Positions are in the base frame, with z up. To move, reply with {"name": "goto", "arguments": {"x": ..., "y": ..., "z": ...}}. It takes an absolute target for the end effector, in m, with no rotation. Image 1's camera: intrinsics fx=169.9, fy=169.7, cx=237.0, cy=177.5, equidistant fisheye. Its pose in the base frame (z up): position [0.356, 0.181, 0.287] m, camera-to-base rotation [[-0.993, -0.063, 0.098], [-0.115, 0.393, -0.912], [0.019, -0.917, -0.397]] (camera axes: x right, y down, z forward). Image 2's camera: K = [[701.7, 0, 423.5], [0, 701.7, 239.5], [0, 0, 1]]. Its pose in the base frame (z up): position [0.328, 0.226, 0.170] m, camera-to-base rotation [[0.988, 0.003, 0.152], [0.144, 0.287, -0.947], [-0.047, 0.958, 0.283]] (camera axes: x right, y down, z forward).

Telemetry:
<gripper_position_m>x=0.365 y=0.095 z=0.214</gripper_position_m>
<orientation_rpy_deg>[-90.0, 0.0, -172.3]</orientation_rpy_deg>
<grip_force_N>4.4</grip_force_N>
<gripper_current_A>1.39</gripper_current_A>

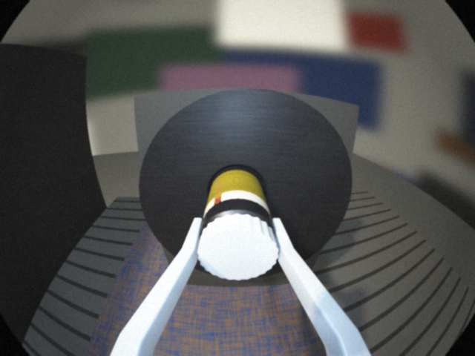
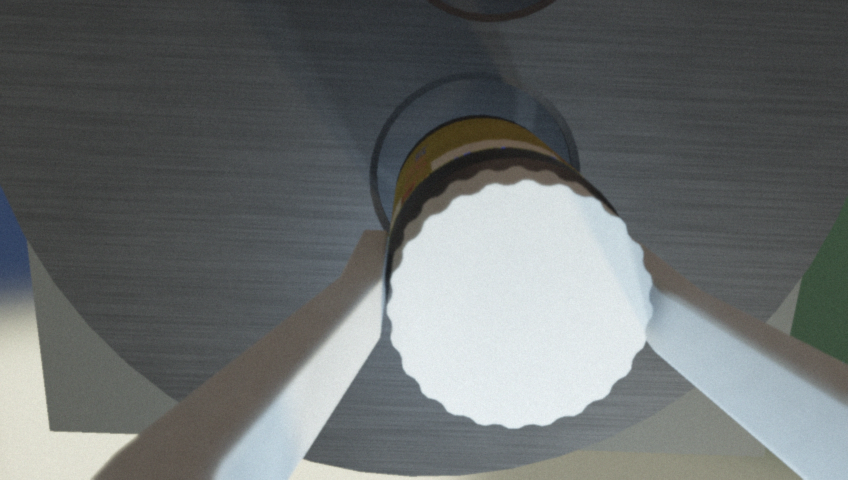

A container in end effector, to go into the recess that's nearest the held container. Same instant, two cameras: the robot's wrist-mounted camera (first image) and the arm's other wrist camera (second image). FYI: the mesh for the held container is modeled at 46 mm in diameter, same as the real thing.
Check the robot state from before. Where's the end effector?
x=0.365 y=0.095 z=0.214
